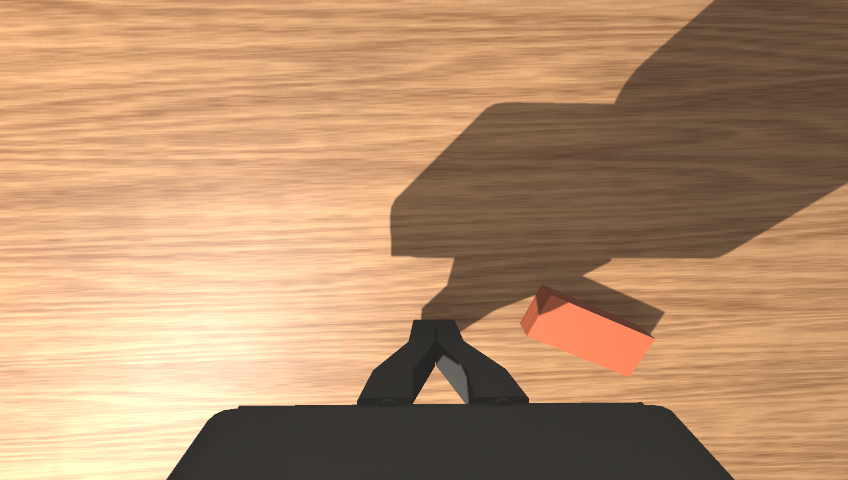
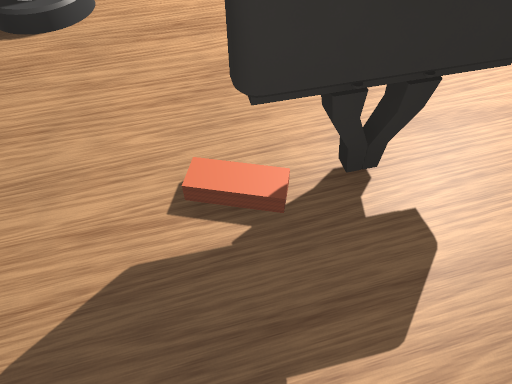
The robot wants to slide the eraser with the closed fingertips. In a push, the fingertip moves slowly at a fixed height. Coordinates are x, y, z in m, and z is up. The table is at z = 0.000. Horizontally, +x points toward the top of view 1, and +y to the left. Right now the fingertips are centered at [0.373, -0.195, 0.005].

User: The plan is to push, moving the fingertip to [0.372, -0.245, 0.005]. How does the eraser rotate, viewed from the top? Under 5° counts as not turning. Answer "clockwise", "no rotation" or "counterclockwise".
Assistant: no rotation
